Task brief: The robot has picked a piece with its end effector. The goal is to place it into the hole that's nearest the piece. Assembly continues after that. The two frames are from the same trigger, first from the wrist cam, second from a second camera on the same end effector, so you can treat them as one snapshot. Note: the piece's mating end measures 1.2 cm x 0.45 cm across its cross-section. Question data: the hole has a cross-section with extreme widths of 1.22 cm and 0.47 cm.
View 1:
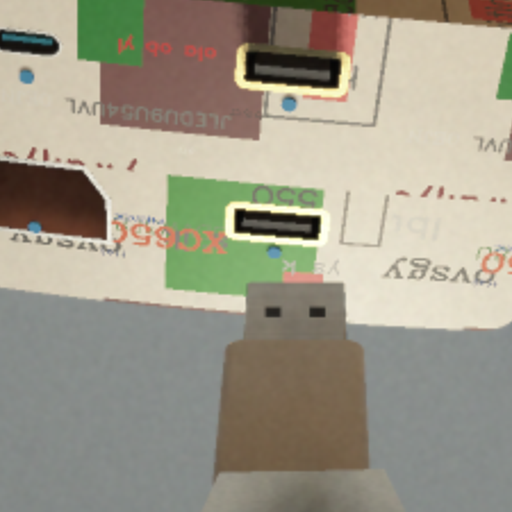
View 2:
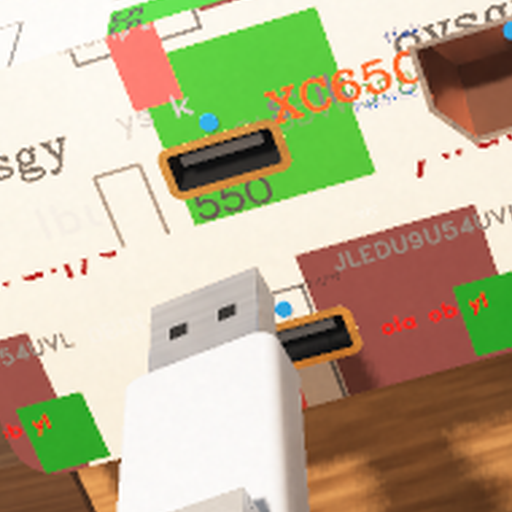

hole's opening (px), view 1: (277, 224)
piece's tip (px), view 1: (296, 294)
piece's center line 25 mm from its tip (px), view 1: (293, 444)
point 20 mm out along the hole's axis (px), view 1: (271, 325)
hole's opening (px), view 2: (224, 160)
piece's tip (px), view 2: (212, 301)
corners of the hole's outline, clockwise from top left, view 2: (165, 157), (269, 126), (283, 162), (180, 192)
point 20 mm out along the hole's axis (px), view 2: (222, 262)
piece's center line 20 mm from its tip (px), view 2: (212, 442)
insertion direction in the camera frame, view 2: [0.03, -0.36, 0.93]
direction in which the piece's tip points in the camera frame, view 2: [0.01, -0.40, 0.91]
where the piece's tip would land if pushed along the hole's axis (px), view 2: (215, 201)
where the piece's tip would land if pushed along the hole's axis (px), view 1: (299, 200)

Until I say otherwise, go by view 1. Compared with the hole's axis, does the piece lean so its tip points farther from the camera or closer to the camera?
farther

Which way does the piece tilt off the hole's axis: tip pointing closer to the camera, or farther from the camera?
farther

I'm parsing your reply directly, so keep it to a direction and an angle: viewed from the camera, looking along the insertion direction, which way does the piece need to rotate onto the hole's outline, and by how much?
clockwise 6°

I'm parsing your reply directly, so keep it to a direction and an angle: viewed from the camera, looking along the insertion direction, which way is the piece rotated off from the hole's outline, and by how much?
counterclockwise 6°

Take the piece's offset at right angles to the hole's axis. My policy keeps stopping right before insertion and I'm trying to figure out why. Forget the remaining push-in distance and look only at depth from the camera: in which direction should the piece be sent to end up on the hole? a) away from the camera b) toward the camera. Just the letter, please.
a

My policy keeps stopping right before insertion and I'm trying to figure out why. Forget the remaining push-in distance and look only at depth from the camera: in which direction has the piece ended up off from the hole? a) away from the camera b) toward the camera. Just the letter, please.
b

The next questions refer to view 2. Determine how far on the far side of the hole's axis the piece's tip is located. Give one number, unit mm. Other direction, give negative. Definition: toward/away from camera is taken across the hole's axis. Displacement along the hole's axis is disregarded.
5
